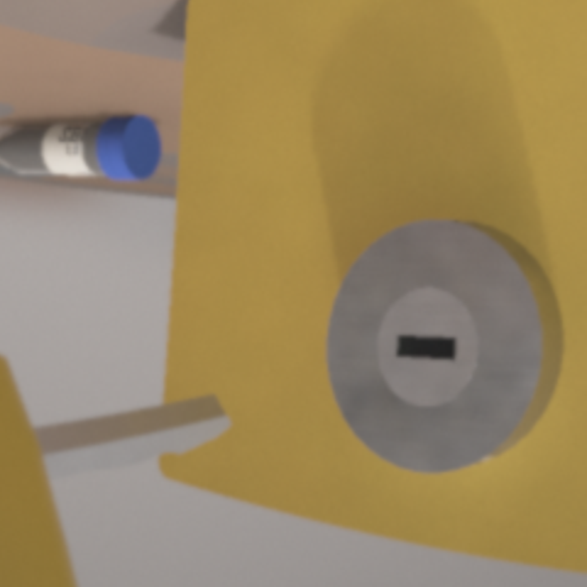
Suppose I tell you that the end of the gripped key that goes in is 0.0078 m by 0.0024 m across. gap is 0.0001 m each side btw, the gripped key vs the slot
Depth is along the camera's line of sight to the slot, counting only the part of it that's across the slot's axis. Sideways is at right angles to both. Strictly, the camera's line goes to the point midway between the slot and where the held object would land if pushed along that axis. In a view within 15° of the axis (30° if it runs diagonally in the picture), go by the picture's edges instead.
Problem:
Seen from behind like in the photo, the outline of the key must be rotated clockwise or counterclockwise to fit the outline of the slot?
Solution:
clockwise

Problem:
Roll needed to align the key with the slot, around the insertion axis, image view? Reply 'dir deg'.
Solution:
cw 39

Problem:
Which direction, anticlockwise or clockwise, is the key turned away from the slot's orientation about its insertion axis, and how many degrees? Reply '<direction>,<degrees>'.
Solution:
anticlockwise,39

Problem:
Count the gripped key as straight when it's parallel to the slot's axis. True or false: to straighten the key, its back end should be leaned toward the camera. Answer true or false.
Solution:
false

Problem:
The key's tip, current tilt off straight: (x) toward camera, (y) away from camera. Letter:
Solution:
y

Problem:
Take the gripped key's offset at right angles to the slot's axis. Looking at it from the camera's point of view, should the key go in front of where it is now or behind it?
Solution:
front

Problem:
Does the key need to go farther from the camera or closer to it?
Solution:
Closer to the camera, by 3.5 mm.

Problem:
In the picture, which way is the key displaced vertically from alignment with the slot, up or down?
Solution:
Down

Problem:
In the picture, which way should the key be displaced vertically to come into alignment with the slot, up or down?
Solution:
Up

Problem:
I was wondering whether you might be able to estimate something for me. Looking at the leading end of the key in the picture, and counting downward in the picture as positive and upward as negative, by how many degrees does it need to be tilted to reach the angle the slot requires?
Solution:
+6°

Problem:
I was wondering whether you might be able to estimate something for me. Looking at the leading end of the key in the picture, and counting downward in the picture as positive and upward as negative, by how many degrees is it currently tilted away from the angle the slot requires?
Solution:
-6°
